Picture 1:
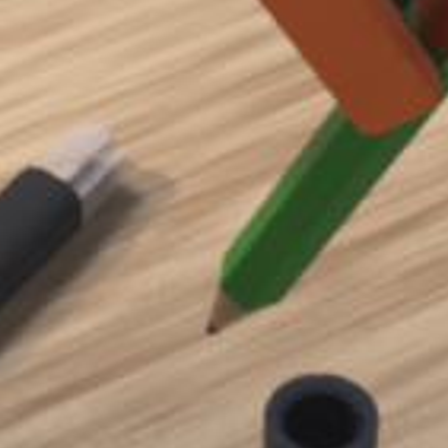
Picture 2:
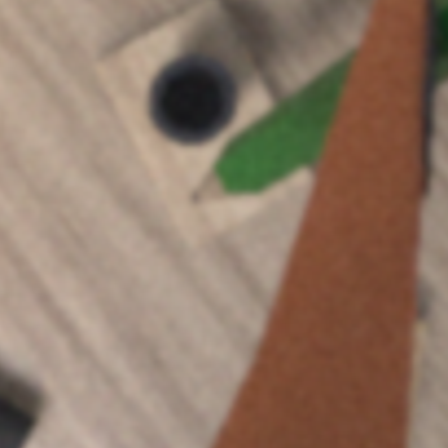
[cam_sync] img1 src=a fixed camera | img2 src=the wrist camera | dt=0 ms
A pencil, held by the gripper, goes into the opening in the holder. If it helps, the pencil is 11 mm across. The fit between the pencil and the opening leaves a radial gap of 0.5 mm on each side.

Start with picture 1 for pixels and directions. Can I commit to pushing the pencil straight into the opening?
Not yet. Tilt the pencil's rear end 14.3° to the left and 20.2° away from the viewer, pivoting on its leading end. Move the pencil 18.3 mm to the right. Then slide it straight in.
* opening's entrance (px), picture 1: x=321, y=417
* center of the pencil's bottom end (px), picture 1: x=209, y=332
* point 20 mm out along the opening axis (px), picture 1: x=327, y=335
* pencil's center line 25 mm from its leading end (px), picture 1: x=251, y=278
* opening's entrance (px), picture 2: x=192, y=99
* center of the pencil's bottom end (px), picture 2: x=193, y=199
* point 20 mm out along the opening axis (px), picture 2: x=192, y=99
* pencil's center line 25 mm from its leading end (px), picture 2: x=241, y=168
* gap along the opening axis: 18.9 mm
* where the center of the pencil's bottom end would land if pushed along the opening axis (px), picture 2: x=194, y=193
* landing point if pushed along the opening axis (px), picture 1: x=206, y=409
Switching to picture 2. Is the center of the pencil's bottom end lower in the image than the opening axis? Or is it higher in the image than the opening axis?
lower
